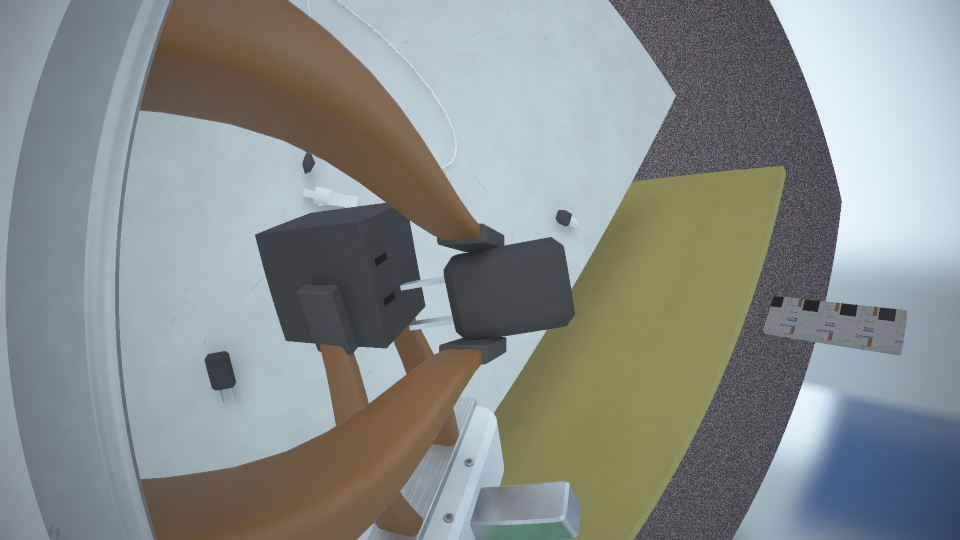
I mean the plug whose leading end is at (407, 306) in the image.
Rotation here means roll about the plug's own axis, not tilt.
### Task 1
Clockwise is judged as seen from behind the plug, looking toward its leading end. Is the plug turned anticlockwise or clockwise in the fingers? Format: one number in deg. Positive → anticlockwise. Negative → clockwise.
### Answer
11

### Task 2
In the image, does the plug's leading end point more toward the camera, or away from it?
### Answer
away
